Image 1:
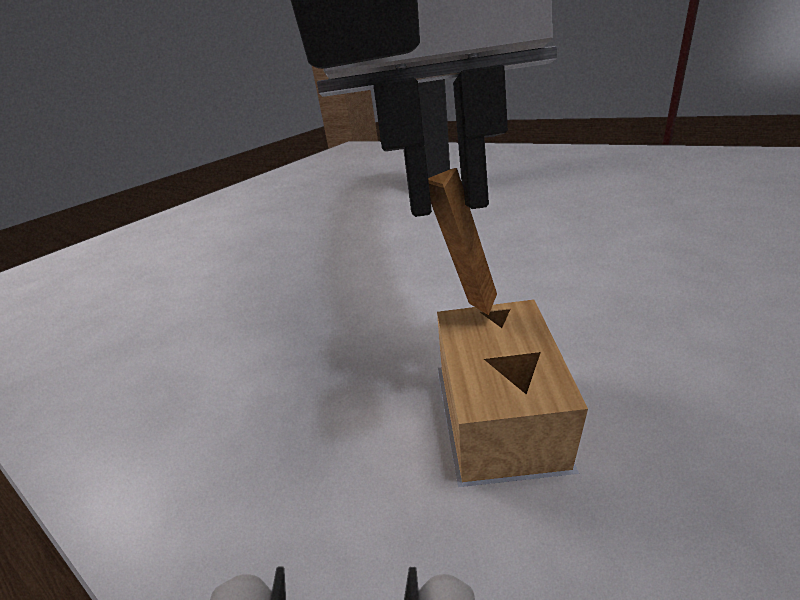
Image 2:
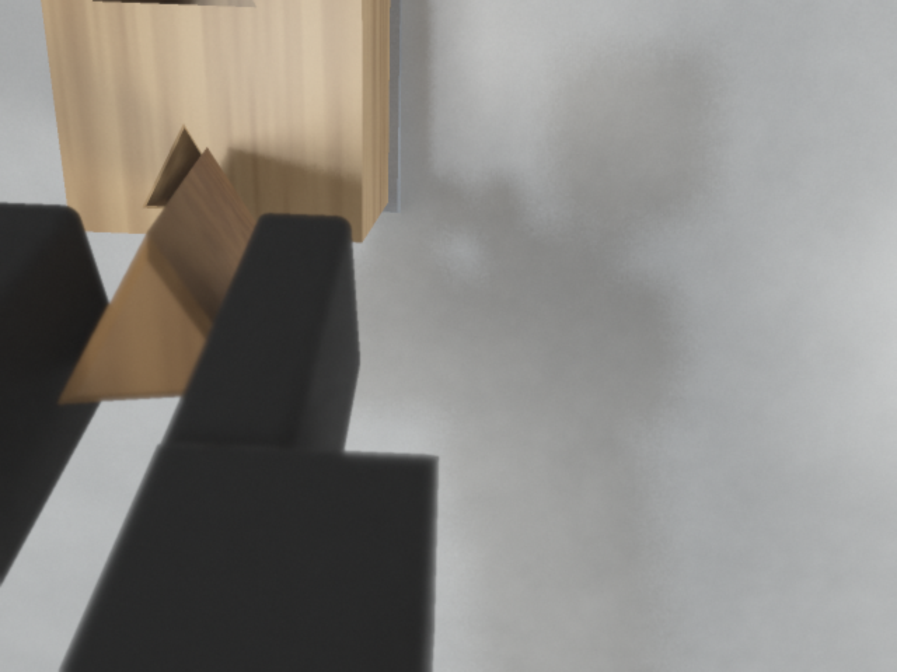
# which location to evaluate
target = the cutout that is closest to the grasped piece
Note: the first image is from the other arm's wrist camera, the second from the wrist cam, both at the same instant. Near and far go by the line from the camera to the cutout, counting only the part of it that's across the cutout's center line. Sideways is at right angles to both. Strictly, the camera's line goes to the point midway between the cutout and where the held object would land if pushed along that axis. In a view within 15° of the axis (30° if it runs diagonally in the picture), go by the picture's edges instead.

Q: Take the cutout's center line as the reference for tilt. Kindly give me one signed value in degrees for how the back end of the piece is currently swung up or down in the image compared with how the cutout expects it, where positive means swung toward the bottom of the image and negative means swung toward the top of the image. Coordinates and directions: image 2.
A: +6°
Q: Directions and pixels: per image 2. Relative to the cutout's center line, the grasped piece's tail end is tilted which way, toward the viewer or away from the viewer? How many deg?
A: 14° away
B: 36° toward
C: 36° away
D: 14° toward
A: D
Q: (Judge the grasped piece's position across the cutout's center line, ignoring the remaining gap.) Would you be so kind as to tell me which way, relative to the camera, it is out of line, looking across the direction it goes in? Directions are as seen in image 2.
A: Toward the camera
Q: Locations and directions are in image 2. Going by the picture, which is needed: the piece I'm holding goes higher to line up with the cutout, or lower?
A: higher
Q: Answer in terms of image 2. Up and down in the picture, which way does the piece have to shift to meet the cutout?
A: Up
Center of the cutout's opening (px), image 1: [497, 316]
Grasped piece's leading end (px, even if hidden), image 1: [485, 305]
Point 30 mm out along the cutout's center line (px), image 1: [498, 279]
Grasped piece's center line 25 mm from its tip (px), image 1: [475, 276]
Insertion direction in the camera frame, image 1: [0.12, 0.78, 0.62]
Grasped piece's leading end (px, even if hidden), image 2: [211, 200]
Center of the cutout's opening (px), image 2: [187, 181]
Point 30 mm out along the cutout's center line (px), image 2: [130, 203]
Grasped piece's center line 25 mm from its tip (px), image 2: [203, 221]
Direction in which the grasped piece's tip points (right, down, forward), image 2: [-0.23, -0.32, 0.92]
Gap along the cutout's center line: 8.3 mm
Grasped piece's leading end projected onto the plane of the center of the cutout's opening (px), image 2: [223, 194]
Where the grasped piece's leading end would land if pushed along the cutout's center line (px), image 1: [485, 315]
